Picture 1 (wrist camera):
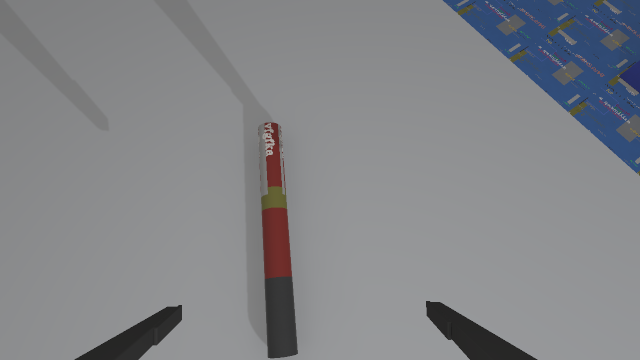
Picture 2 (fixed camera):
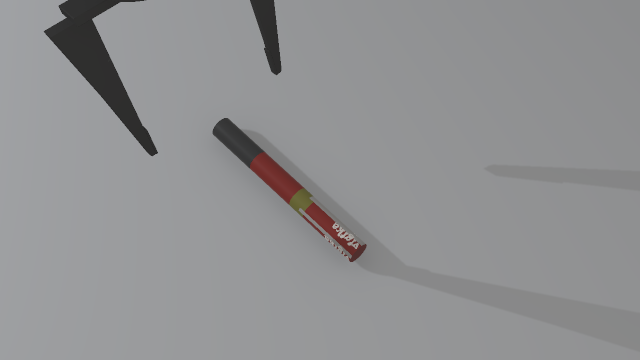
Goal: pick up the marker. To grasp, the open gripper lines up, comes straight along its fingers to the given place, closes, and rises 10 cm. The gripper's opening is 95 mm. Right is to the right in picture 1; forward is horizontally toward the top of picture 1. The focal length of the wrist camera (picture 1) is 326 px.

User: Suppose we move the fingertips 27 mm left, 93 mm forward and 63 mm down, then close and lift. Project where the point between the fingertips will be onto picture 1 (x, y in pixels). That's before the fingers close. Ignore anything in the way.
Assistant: (269, 159)

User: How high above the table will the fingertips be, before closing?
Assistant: 6 mm

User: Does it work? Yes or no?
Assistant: Yes

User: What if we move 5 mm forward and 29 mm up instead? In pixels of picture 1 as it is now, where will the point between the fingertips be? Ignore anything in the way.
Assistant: (303, 295)

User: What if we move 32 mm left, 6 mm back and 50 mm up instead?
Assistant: (166, 340)

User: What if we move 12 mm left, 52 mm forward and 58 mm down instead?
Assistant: (289, 217)

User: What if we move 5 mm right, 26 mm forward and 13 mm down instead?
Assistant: (317, 248)
